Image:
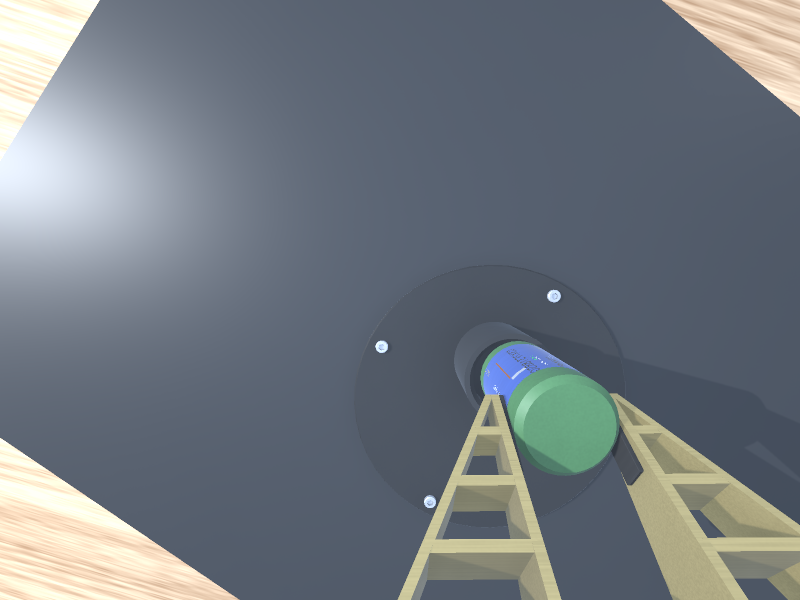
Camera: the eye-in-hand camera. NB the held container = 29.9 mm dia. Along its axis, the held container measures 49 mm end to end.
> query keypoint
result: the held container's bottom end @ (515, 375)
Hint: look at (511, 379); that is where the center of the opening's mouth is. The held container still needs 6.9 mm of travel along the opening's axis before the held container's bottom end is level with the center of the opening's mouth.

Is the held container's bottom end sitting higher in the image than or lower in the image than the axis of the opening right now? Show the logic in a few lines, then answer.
Leading end at (515, 375), opening at (511, 379)
Gap along the axis ≈ 6.9 mm
Pushed straight in, it lands at (510, 370)
Its miss has a component of 8.8 px toward the top of the picture
Scale that way ≈ 2.27 px/mm
Offset = 8.8 / 2.27 = 3.9 mm
Final answer: Higher

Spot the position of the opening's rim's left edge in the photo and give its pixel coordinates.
(474, 379)

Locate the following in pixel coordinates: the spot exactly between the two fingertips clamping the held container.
(547, 402)

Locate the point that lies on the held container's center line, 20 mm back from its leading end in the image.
(533, 392)

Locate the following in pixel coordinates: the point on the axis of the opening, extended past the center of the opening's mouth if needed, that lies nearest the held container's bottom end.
(516, 385)

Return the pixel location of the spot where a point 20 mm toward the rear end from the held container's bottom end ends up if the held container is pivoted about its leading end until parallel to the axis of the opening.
(533, 392)

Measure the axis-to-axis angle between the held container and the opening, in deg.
0
